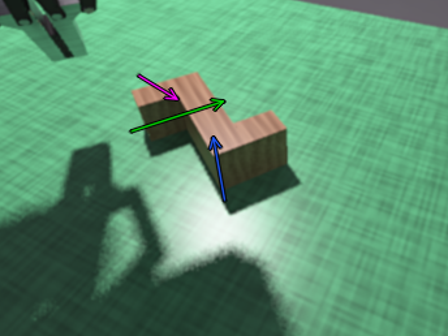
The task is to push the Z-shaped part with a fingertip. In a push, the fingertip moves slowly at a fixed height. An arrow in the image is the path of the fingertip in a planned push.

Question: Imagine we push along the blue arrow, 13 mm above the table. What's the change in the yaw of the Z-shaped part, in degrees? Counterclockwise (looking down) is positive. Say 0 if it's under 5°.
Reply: 0
